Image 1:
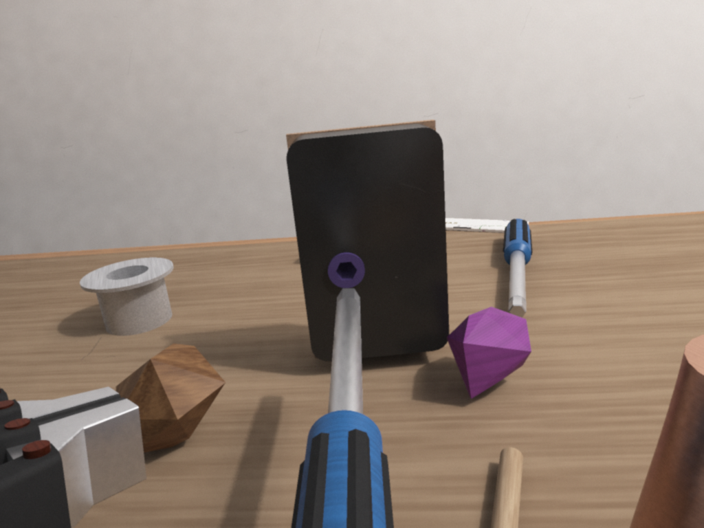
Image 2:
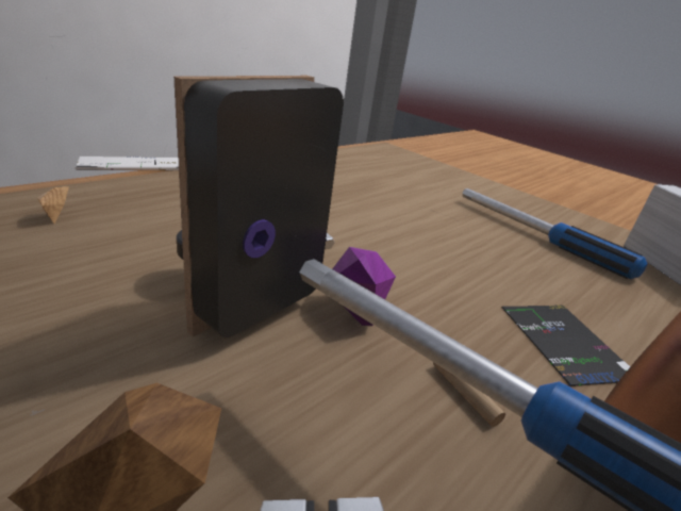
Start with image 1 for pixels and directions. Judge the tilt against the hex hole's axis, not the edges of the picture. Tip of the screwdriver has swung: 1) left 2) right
2
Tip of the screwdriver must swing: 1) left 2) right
1
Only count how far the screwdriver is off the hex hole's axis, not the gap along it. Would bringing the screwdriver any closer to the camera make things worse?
No
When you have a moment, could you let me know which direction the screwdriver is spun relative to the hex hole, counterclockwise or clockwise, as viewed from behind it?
Clockwise
